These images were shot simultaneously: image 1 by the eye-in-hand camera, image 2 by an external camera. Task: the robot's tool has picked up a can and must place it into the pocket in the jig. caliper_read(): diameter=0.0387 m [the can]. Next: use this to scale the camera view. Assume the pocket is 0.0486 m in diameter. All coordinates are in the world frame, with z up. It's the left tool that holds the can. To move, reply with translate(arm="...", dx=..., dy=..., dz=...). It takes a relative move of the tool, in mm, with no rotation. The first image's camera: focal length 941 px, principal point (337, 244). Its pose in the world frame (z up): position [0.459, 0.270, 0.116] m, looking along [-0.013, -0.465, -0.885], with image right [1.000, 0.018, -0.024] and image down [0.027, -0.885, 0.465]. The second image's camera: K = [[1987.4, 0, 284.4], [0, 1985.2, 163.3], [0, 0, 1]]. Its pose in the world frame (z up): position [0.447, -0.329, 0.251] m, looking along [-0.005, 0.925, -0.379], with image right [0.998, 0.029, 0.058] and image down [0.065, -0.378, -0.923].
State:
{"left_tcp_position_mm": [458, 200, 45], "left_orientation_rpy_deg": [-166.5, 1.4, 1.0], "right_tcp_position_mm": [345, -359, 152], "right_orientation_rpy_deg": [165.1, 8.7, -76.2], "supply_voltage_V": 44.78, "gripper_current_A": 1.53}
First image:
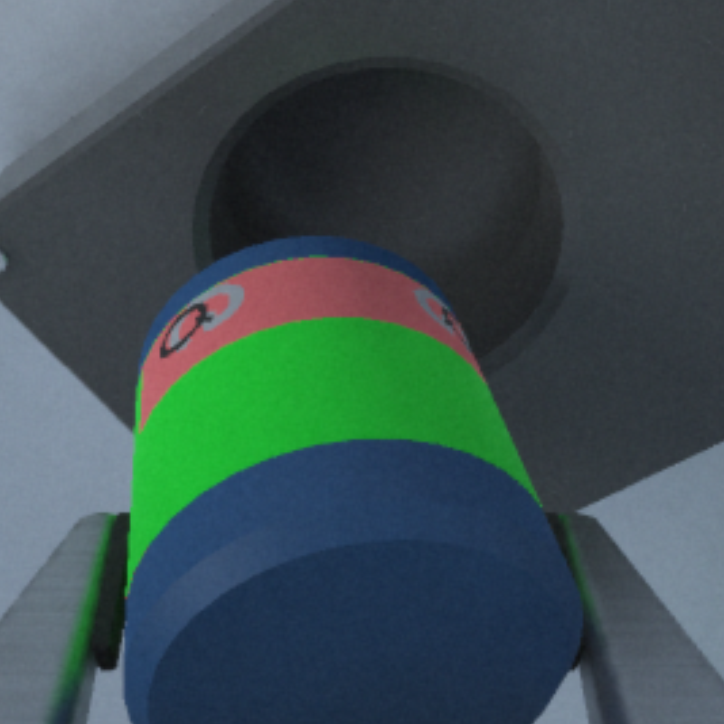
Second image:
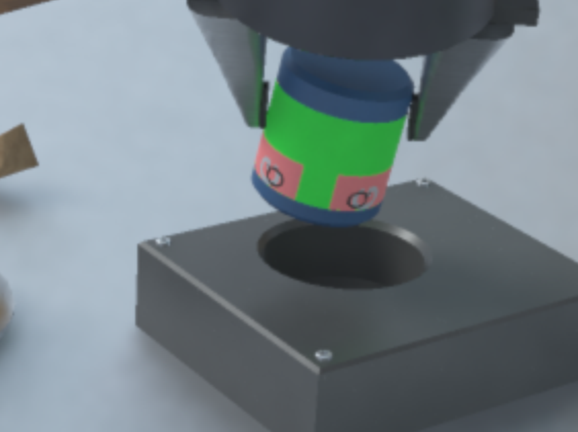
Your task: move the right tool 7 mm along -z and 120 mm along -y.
translate(arm="right", dx=0, dy=-120, dz=-7)
